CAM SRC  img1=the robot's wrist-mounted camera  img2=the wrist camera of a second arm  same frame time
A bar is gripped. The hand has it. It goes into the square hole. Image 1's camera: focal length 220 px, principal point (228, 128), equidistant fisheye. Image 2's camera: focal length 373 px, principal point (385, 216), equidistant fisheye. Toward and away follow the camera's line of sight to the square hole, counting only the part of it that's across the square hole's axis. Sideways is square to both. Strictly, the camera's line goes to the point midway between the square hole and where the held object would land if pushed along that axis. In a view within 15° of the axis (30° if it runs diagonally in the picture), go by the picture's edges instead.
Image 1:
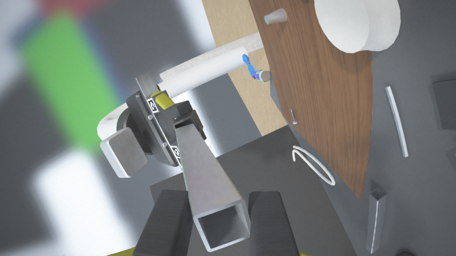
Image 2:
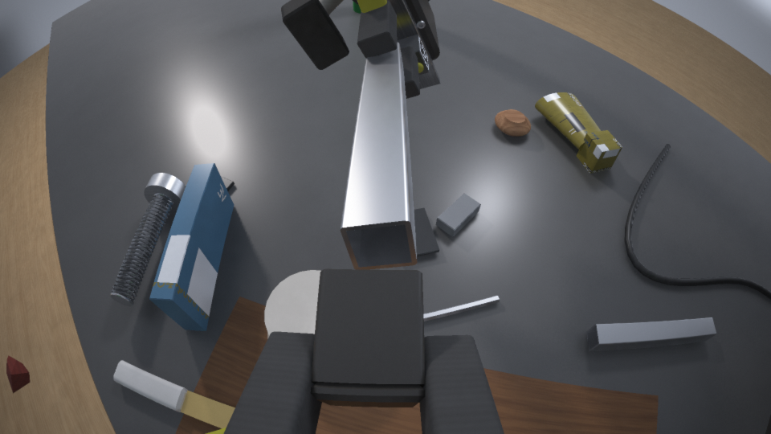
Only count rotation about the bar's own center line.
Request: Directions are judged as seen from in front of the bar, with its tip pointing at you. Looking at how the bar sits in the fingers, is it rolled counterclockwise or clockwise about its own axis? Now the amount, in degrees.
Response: clockwise, 15°

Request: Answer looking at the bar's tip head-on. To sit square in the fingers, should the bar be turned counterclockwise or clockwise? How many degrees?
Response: counterclockwise, 15°

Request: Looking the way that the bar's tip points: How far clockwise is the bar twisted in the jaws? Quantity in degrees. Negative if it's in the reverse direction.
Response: -15
